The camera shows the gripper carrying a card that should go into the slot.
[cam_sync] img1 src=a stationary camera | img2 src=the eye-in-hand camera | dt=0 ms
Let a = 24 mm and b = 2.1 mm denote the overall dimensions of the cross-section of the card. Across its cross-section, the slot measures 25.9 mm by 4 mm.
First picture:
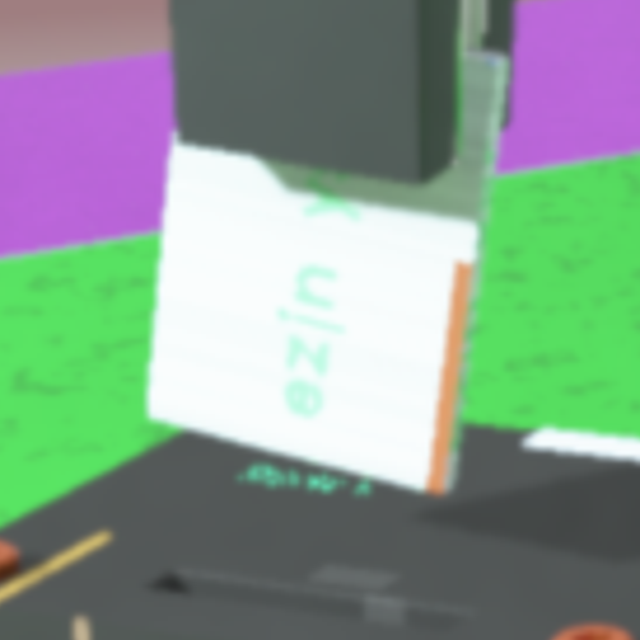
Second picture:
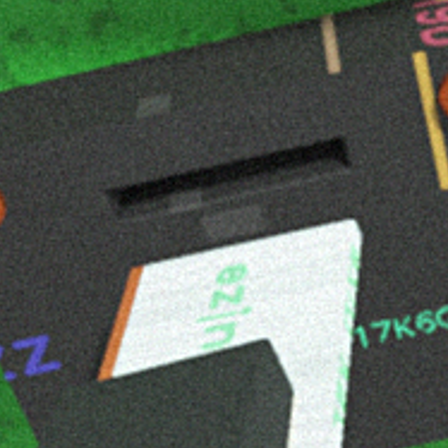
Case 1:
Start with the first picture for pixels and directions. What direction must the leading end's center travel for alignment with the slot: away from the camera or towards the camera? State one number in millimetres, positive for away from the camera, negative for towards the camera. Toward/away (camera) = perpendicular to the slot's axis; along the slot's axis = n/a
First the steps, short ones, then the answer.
The first picture: leading end at (299, 452), slot at (307, 599)
The second picture: leading end at (244, 251), slot at (228, 180)
Let g be the gap along the axis, d the offset away from the first picture's camera, and s the offset to the right in the first picture
s ≈ 0.4 mm
In the first picture it looks 10.8 mm out along the axis: 0.94 g + 0.34 d = 10.8
In the second picture it looks 1.7 mm across the axis (right is positive): 0.75 d - 0.66 s = 1.7
Solving: g = 10.5 mm, d = 2.6 mm
So: -2.6

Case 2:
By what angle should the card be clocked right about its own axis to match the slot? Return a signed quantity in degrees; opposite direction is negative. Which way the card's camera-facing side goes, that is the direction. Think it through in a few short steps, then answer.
Across its leading end, its midline runs from (154, 414) to (447, 491)
Matched to the slot, that would run from (163, 410) to (439, 496)
So it's rolled about 6° right
So: -6

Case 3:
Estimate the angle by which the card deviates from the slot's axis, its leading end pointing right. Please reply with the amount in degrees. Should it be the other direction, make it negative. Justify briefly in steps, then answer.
Leading end at (299, 452)
20 mm back along its center line: (328, 188)
If it were straight, that would be at (276, 185)
The difference has a component of 51.5 px right
At about 13.94 px/mm, that's 51.5 / 13.94 = 3.7 mm
Its tail end leans asin(3.7 / 20) = 11° that way, so its leading end points left
So: -11

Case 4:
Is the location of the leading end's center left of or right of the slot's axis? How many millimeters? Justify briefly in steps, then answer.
Leading end at (299, 452), slot at (307, 599)
Gap along the axis ≈ 10.6 mm
Pushed straight in, it lands at (311, 587)
Its miss has a component of 4.7 px right
Scale that way ≈ 13.33 px/mm
Offset = 4.7 / 13.33 = 0.4 mm
So: right, 0.4 mm

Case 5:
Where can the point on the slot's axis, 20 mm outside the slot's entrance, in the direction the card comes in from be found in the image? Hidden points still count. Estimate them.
(285, 339)

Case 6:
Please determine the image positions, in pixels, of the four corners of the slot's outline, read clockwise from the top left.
(147, 587), (175, 570), (471, 611), (445, 629)

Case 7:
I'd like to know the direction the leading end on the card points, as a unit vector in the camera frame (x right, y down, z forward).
[-0.16, 0.90, 0.41]

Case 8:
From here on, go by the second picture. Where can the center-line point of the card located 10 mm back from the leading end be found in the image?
(230, 320)

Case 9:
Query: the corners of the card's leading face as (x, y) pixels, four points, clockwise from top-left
(132, 267), (354, 218), (360, 234), (141, 282)

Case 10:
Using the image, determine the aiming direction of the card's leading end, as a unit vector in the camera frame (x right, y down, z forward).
[0.05, -0.63, 0.78]

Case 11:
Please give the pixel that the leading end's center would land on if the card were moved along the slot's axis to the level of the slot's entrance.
(244, 196)

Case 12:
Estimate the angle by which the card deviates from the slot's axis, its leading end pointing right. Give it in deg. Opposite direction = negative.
8
